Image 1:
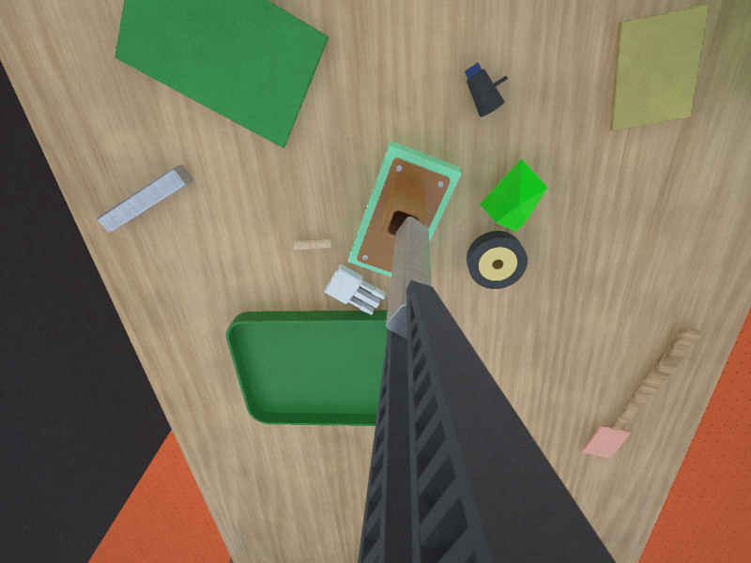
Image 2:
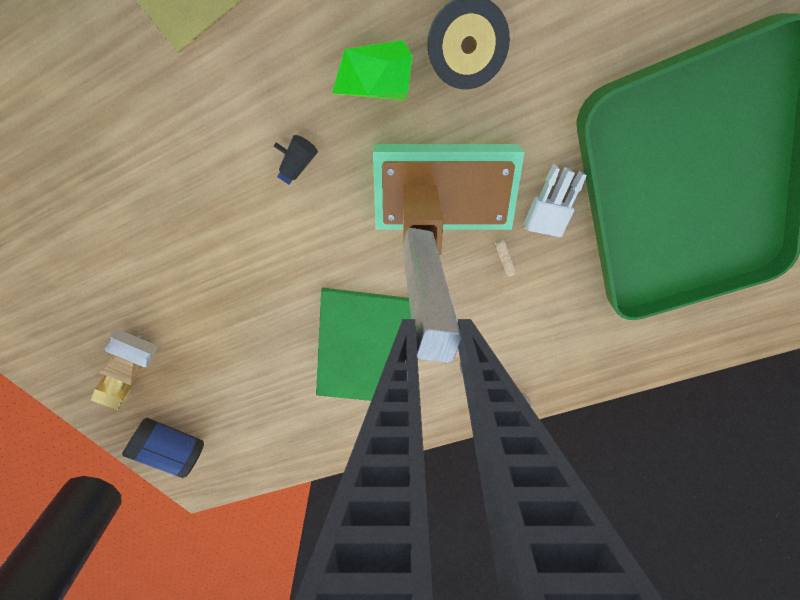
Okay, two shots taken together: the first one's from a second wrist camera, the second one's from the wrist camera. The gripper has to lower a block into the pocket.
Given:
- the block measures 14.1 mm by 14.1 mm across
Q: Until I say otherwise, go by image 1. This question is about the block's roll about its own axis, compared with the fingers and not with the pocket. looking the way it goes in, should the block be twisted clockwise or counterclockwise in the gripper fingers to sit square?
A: counterclockwise

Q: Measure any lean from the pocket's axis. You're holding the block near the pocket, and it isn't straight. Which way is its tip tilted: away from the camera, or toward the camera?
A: toward

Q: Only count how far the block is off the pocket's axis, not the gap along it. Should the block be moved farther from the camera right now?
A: Yes

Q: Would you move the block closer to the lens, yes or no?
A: No

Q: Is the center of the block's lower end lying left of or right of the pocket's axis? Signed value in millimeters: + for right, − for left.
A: 5.2

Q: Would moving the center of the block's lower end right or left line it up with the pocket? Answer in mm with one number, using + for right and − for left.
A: -5.2

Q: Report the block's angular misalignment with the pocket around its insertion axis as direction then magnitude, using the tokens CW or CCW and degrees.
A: CW 12.4

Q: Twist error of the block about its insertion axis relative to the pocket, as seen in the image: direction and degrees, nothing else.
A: clockwise 12.4°

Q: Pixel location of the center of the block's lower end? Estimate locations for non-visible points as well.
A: (412, 231)

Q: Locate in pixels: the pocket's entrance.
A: (403, 225)

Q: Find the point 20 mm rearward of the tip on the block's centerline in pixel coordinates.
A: (411, 248)

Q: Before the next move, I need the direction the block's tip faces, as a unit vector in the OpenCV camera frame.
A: [0.09, -0.54, 0.84]

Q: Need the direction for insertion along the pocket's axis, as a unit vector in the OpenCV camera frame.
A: [0.07, -0.49, 0.87]

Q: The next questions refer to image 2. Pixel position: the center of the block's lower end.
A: (417, 241)

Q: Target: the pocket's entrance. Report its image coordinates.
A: (422, 238)

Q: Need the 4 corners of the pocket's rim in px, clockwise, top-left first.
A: (409, 225), (437, 225), (436, 250), (408, 250)

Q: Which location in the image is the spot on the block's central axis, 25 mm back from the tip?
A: (422, 266)

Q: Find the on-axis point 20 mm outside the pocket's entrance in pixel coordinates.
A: (424, 256)

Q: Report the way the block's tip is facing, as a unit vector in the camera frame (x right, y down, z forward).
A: [-0.06, -0.57, 0.82]

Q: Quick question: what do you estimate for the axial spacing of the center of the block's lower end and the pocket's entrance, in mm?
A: 12.4

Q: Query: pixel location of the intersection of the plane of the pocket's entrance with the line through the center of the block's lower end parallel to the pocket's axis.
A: (416, 231)

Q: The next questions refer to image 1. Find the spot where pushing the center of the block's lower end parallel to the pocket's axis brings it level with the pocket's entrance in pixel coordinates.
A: (412, 223)

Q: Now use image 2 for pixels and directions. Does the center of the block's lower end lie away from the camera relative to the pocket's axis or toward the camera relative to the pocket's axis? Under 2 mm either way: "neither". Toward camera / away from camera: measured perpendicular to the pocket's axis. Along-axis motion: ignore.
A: toward

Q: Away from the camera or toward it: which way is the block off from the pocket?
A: toward
